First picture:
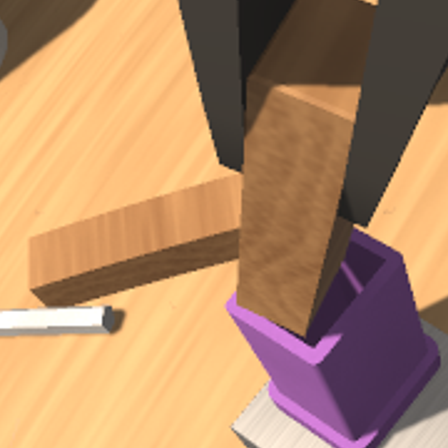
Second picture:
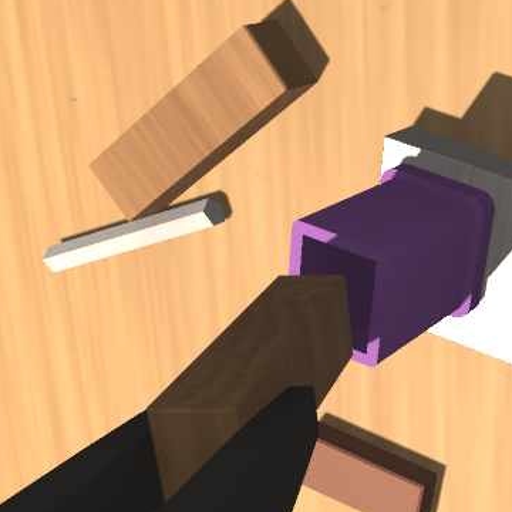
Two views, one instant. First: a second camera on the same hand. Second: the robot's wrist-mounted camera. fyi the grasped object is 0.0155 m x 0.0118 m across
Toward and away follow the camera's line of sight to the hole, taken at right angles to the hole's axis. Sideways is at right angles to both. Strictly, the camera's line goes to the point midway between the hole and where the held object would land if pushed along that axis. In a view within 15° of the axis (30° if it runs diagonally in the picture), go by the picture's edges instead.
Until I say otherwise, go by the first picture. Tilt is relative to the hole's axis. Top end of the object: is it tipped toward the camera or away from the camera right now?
toward

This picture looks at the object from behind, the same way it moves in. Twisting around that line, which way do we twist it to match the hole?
Clockwise.

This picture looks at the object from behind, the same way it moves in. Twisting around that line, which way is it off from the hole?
Counterclockwise.

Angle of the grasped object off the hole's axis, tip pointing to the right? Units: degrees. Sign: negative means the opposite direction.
-15

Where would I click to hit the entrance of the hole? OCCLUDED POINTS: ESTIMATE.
(313, 281)

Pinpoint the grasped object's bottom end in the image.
(290, 281)

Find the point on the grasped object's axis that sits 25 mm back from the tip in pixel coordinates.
(304, 207)

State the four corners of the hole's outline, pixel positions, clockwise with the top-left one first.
(312, 218), (386, 259), (313, 349), (241, 303)

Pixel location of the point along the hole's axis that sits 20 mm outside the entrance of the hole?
(281, 212)

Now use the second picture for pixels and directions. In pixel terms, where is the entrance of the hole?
(335, 295)

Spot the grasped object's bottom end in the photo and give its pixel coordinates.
(317, 314)

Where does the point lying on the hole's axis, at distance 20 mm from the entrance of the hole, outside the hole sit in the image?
(267, 332)

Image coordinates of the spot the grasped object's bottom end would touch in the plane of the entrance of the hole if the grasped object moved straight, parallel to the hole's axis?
(328, 308)

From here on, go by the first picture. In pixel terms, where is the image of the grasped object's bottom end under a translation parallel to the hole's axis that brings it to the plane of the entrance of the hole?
(296, 292)
